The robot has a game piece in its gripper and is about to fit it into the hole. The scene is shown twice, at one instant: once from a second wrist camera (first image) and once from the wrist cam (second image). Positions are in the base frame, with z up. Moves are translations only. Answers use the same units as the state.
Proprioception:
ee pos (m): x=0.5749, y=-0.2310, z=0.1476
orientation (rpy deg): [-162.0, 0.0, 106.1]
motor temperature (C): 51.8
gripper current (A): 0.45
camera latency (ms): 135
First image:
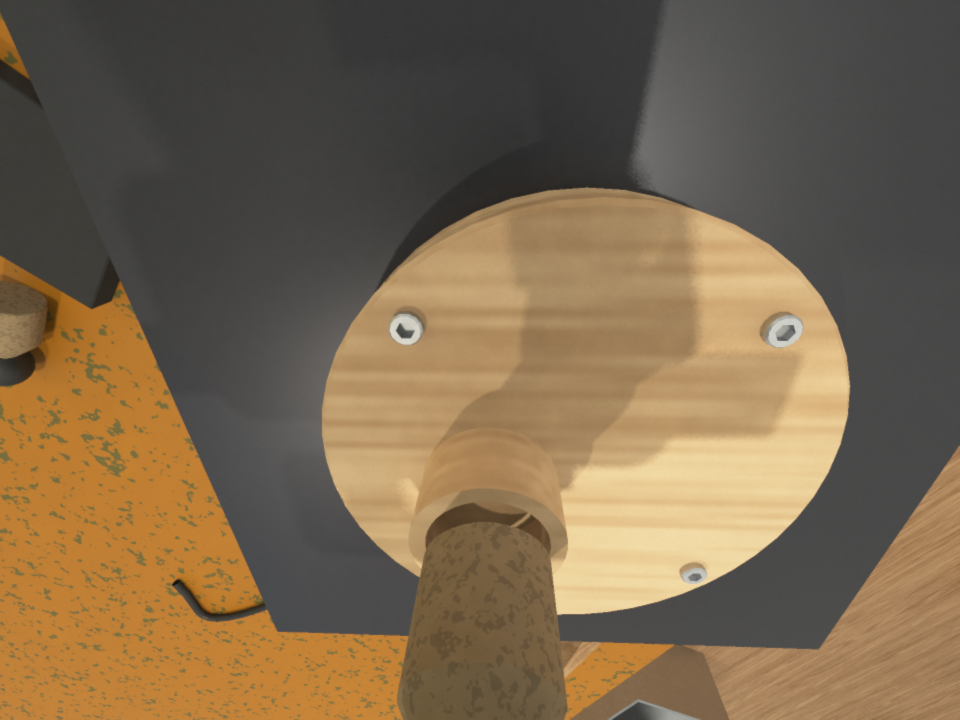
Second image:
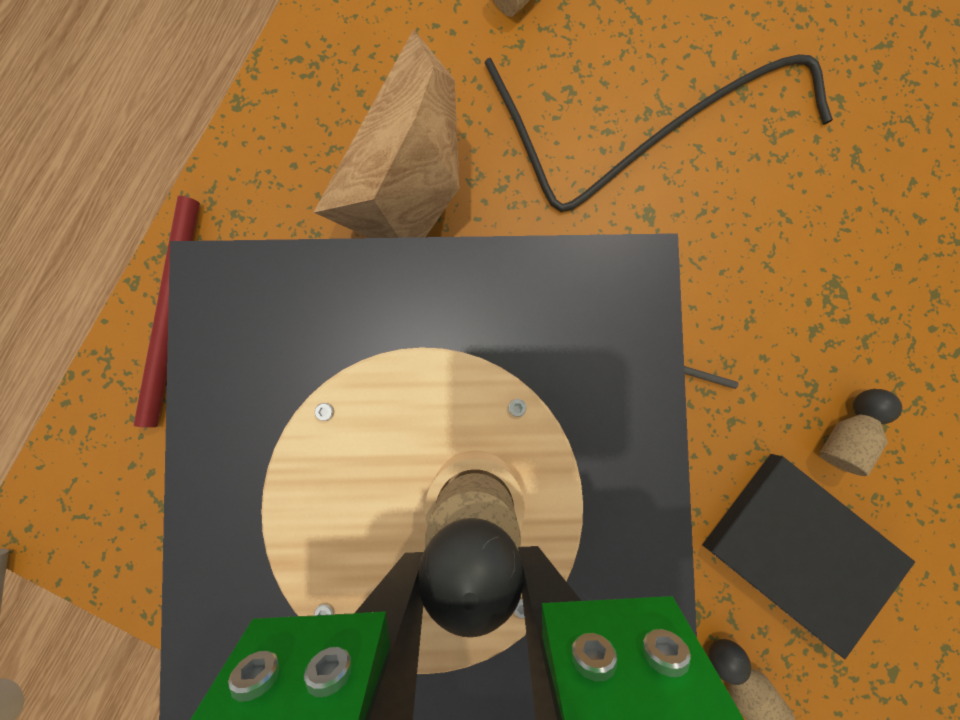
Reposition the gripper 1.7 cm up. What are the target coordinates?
x=0.5749, y=-0.2310, z=0.1646
